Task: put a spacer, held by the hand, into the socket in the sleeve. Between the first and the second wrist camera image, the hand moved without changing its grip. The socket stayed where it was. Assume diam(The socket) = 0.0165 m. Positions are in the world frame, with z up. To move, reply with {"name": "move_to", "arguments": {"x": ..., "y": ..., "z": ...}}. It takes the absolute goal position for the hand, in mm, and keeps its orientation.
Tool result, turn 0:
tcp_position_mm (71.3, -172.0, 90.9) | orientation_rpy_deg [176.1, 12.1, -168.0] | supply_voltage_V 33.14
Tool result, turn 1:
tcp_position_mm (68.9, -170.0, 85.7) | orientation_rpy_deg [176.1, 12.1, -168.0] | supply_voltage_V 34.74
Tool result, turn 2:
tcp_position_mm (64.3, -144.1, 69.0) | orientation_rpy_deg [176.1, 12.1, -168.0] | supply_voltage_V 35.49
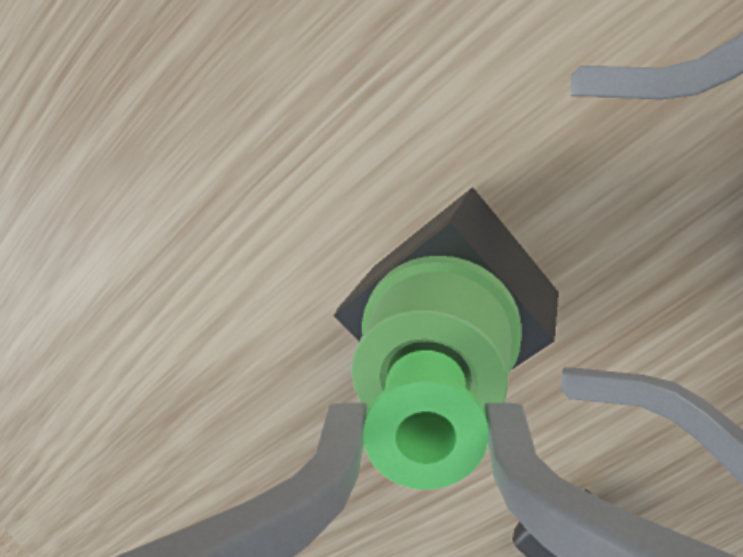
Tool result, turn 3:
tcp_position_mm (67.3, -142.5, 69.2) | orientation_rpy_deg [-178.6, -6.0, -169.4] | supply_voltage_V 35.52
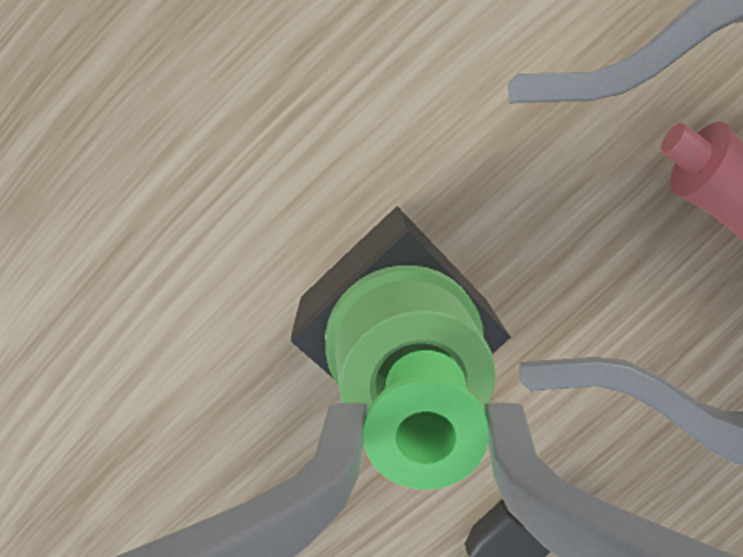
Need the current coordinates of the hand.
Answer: (67.3, -142.5, 69.2)
